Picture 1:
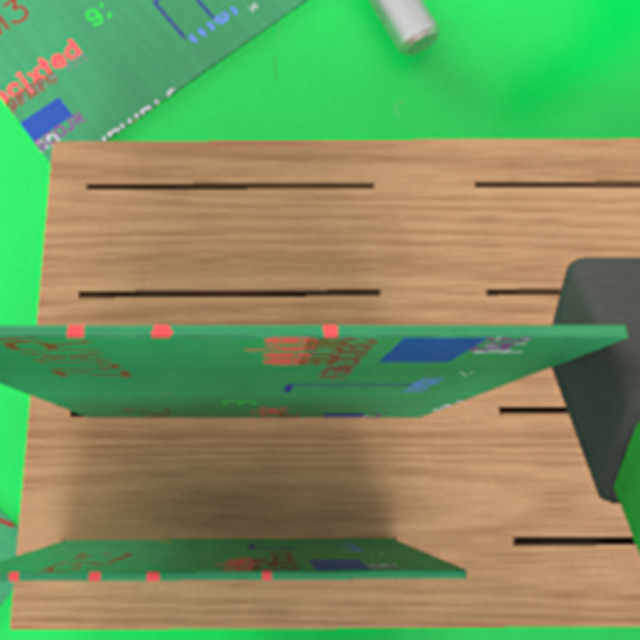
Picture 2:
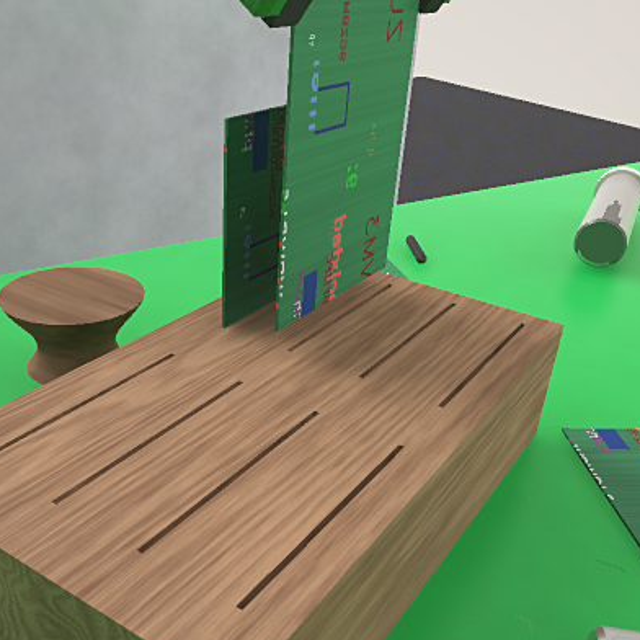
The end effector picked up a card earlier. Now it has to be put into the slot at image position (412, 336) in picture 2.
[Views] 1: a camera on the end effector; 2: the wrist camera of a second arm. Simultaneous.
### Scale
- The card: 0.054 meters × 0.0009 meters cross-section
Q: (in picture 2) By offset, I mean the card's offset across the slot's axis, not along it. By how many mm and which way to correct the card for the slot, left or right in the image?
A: 21.0 mm right
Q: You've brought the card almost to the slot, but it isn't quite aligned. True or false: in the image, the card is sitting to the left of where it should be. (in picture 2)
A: True
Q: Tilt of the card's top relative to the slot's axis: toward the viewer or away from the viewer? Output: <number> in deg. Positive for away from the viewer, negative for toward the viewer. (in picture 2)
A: 0
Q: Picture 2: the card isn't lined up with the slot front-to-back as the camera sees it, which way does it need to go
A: forward, toward the camera
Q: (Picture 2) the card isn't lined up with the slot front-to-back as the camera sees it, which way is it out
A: back, away from the camera
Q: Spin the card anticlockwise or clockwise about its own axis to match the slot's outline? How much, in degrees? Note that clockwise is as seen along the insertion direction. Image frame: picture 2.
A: 0°
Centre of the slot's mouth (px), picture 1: x=229, y=293
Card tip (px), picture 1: x=254, y=415
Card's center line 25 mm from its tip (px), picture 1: x=254, y=402
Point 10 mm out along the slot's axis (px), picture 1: x=228, y=281
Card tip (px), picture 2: x=335, y=296
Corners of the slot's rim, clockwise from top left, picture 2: x=360, y=375, x=450, y=304, x=454, y=305, x=365, y=376
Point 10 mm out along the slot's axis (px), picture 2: x=417, y=301
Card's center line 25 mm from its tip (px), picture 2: x=344, y=203
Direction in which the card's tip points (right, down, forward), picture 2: [-0.06, 0.86, 0.50]
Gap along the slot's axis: 6.6 mm
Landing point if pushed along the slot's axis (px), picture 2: x=333, y=319
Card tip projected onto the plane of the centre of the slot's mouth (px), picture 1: x=254, y=417
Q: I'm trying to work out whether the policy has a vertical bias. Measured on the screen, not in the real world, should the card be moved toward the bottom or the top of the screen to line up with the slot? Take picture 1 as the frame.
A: Top
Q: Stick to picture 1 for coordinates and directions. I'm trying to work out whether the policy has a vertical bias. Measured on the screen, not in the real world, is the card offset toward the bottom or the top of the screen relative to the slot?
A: Bottom
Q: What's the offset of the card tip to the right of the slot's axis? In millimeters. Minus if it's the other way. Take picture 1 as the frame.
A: 4.4
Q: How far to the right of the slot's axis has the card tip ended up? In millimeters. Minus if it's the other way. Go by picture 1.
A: 4.4
